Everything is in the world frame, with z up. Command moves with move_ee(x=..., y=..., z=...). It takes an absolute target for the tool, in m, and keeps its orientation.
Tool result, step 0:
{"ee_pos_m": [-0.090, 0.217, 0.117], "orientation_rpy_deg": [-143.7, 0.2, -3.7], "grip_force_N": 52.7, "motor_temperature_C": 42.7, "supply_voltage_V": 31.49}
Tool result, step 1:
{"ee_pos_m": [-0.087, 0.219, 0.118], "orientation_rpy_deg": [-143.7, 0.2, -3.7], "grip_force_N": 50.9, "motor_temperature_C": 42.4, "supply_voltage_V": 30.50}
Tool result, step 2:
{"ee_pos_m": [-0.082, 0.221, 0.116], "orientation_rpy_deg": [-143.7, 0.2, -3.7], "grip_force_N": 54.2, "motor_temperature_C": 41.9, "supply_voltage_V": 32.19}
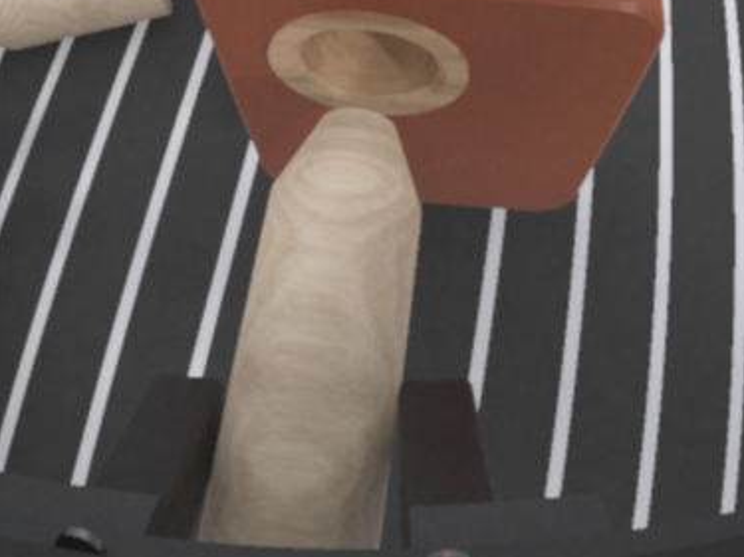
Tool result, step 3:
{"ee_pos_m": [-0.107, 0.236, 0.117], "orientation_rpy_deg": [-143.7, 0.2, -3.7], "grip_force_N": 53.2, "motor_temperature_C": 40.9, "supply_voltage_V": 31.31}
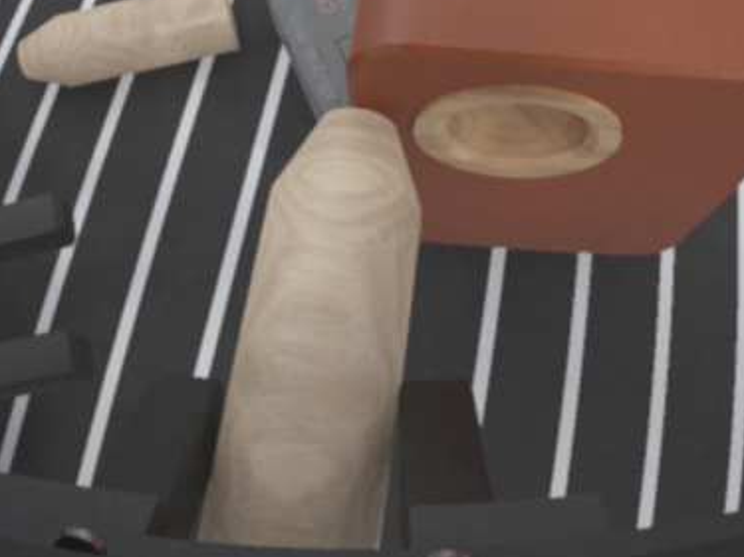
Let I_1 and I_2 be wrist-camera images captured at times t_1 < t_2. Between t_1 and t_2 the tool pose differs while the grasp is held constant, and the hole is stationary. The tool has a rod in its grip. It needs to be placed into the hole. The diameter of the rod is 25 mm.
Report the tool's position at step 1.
[-0.087, 0.219, 0.118]
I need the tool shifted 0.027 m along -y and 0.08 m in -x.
move_ee(x=-0.187, y=0.209, z=0.117)
